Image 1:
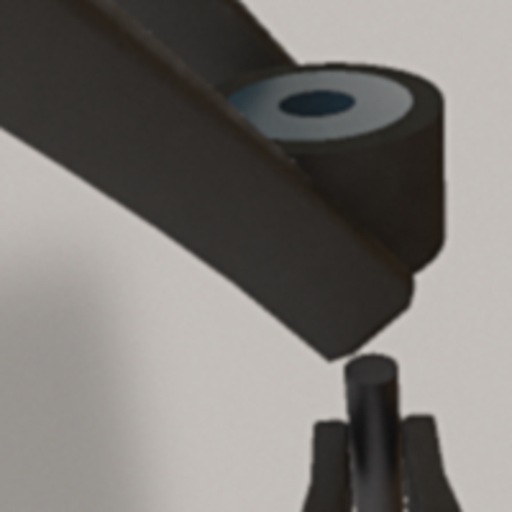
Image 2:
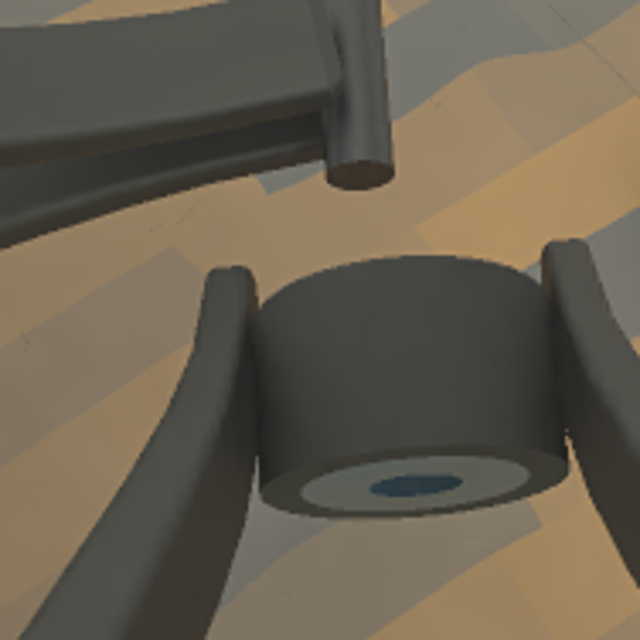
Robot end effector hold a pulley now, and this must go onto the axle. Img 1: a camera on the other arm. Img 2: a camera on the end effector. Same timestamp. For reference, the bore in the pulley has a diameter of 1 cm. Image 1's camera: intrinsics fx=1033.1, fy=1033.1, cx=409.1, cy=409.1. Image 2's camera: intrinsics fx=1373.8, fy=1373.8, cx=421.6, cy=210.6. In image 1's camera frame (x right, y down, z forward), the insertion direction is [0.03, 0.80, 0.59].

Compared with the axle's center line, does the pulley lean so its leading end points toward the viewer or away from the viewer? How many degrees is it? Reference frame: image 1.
0°

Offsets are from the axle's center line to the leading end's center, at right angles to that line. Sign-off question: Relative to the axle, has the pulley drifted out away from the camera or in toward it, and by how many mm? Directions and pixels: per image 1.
Out away from the camera, 3.6 mm

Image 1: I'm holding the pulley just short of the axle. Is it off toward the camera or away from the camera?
It's off away from the camera.

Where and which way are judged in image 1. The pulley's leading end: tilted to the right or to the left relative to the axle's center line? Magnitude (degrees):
0°

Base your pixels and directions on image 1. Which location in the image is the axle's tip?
(370, 368)

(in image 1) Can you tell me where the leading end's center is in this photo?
(328, 243)

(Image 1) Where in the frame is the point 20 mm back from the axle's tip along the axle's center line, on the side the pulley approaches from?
(363, 245)

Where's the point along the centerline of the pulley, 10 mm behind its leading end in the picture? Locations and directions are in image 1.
(323, 175)

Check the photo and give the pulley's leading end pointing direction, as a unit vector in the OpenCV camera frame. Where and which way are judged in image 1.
[0.03, 0.80, 0.59]

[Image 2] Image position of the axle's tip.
(360, 176)

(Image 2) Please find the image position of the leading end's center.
(401, 308)

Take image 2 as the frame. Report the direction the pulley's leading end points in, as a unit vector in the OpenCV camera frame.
[-0.08, -0.91, 0.41]

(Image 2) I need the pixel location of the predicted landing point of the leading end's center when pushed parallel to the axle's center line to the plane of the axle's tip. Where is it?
(389, 156)

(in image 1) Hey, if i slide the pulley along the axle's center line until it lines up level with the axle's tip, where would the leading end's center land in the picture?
(338, 356)
